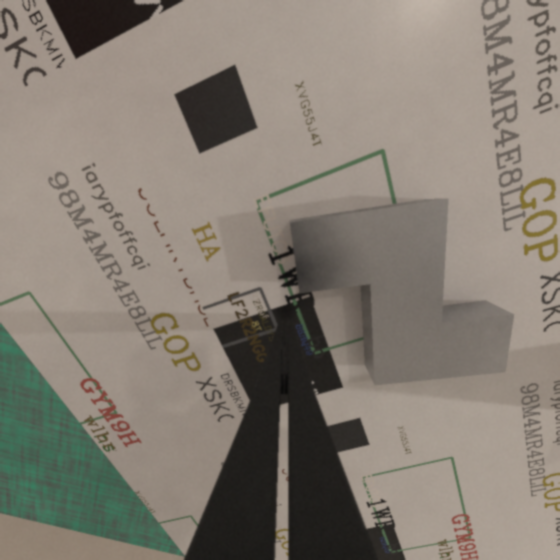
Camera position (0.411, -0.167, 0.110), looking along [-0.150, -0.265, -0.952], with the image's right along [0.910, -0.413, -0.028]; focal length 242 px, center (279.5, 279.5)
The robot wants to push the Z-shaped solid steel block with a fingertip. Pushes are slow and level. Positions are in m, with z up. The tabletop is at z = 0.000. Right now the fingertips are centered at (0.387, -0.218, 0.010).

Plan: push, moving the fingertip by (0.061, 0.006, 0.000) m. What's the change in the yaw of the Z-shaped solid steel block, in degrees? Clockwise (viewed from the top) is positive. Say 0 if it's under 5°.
22

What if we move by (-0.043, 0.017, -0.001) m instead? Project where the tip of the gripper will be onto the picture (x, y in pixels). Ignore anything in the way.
(187, 332)

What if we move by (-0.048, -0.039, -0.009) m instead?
(237, 408)
